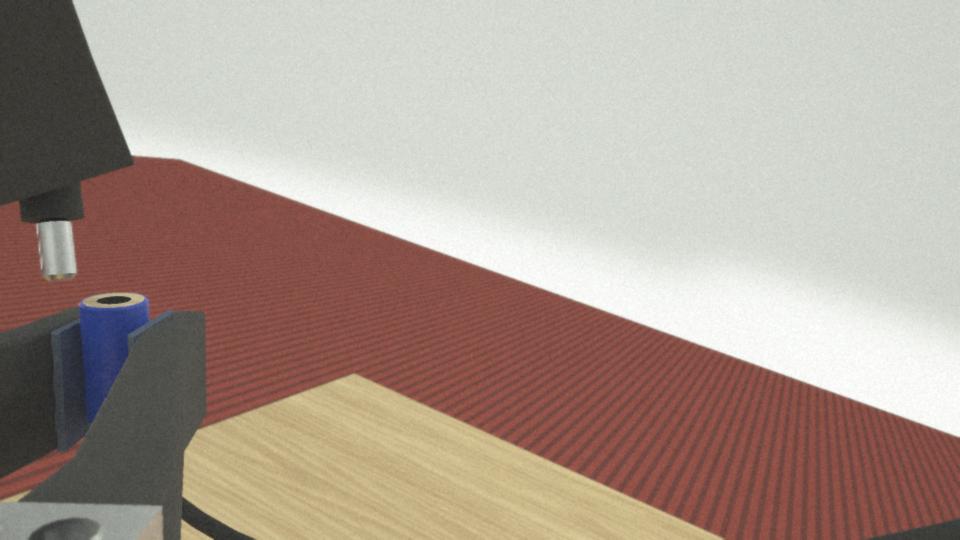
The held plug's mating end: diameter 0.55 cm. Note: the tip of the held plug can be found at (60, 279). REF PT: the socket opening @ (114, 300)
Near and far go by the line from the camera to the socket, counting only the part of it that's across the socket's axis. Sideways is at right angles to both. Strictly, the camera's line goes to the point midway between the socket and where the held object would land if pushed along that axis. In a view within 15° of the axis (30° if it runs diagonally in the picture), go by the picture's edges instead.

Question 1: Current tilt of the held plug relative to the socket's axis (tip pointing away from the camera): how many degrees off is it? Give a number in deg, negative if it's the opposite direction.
-17

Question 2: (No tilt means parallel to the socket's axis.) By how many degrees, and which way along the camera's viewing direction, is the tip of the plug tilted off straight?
17° toward the camera

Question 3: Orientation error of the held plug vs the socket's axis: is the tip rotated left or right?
right

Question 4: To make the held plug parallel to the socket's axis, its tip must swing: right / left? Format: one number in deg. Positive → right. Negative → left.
-2
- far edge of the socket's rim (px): (113, 296)
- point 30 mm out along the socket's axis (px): (104, 138)
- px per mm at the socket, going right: 5.9
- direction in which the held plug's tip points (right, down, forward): [0.12, 0.99, -0.02]
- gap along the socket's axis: 4.9 mm
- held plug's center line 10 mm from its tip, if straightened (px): (56, 224)
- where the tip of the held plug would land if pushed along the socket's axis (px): (62, 305)
